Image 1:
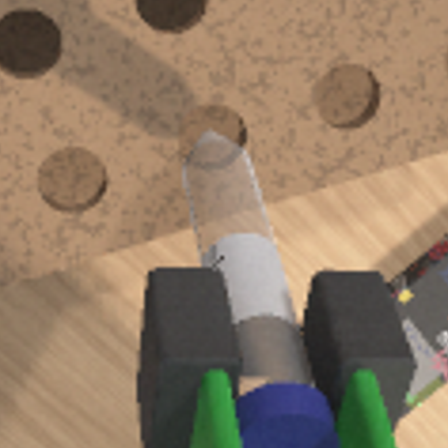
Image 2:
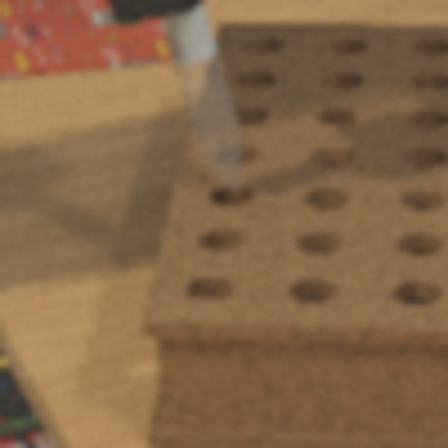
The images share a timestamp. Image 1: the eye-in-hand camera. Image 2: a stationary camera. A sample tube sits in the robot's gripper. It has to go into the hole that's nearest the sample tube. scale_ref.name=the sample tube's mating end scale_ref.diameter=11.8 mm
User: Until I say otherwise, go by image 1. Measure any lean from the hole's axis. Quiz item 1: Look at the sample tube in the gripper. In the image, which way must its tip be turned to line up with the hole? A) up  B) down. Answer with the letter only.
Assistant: B
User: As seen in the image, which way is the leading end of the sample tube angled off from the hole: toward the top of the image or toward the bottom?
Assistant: top
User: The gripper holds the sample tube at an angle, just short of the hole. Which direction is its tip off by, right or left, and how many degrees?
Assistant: Right, 2 degrees
